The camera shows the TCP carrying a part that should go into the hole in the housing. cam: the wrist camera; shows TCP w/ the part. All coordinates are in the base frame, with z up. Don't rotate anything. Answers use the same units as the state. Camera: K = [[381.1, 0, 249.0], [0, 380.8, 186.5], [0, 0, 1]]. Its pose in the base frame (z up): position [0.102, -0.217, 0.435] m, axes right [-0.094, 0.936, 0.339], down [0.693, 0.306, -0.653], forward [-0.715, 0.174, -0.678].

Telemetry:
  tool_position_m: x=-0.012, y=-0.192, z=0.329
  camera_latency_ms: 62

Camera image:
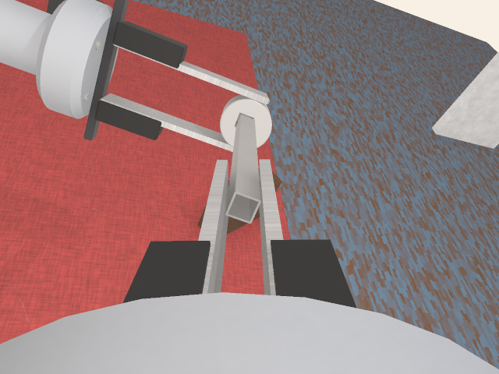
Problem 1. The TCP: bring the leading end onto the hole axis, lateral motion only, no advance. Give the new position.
x=-0.011, y=-0.192, z=0.327
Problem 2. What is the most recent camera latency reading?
62 ms
